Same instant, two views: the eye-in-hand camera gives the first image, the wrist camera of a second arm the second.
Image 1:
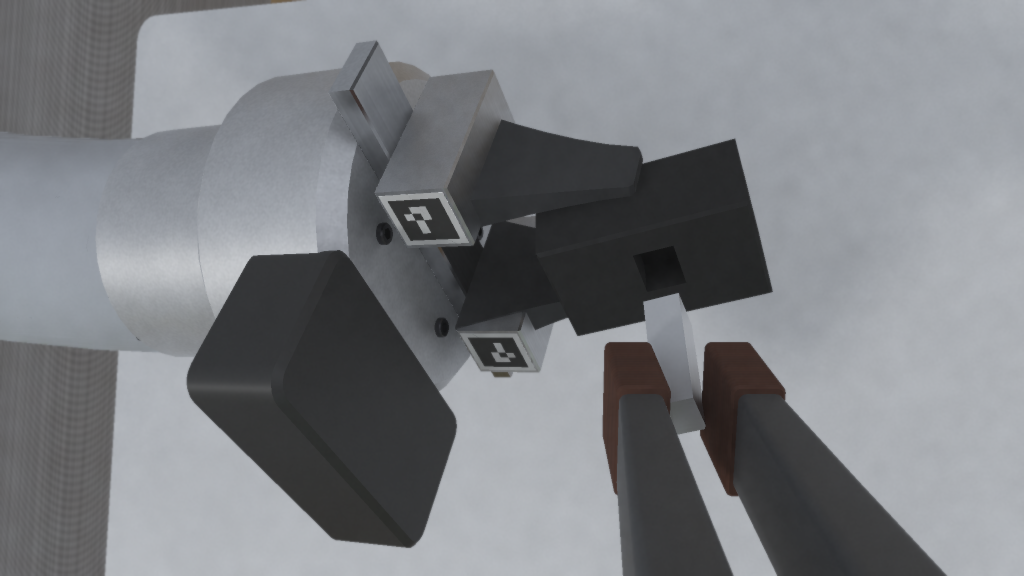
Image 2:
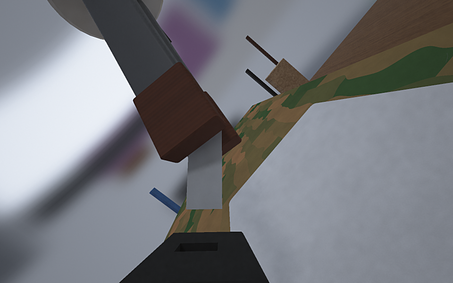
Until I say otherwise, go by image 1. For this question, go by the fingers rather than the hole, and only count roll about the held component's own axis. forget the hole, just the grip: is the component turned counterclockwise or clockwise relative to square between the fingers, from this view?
counterclockwise

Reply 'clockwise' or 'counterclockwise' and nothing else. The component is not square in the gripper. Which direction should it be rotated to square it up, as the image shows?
clockwise

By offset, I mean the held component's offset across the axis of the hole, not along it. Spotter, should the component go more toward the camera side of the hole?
Yes

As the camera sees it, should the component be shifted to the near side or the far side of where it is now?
the near side

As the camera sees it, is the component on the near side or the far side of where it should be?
the far side
